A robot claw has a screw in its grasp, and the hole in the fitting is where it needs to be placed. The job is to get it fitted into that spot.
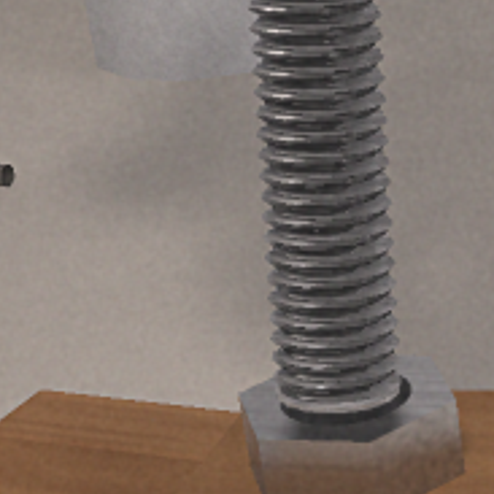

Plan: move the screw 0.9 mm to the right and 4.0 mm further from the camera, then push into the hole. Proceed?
Not yet. Tilt the screw's upper end 5 degrees to the left and 6 degrees nearer to the camera, pivoting on its tip. Then make that move, and push it straight in.
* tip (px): [338, 394]
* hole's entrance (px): [346, 396]
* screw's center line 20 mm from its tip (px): [328, 239]
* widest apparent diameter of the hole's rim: 133 px
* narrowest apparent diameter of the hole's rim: 55 px
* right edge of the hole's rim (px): [411, 387]
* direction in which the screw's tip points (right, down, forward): [0.00, 0.93, 0.38]
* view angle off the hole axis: 66 degrees
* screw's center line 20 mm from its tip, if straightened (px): [315, 246]
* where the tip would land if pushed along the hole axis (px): [340, 410]
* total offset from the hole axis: 4.1 mm
